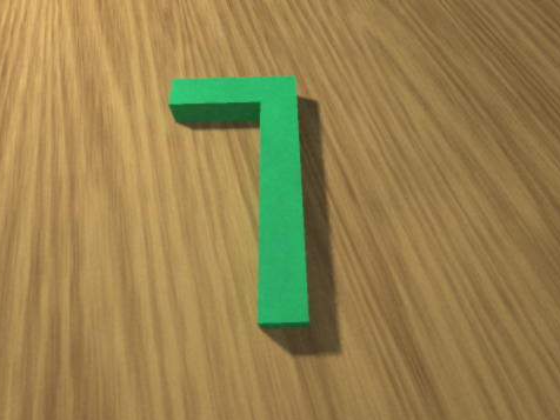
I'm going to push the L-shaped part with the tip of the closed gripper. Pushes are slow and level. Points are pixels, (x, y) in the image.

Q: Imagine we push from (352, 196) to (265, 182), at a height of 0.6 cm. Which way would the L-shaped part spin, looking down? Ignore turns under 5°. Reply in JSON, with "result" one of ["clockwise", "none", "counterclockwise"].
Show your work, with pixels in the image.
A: In the image, it goes mostly left.
The center of mass is at (262, 158).
The push's line passes below the center of mass.
Pushing left, below the center of mass, turns it clockwise.
Answer: {"result": "clockwise"}
